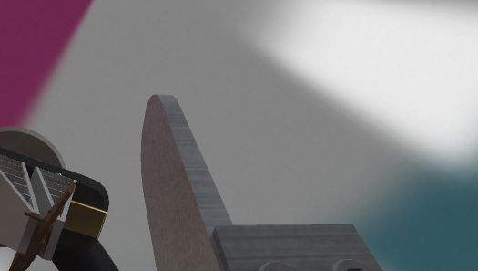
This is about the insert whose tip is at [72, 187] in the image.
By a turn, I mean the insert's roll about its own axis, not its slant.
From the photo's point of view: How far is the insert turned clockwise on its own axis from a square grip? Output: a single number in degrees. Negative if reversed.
+9
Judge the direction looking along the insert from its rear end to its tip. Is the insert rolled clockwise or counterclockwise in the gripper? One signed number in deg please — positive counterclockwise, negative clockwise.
+9
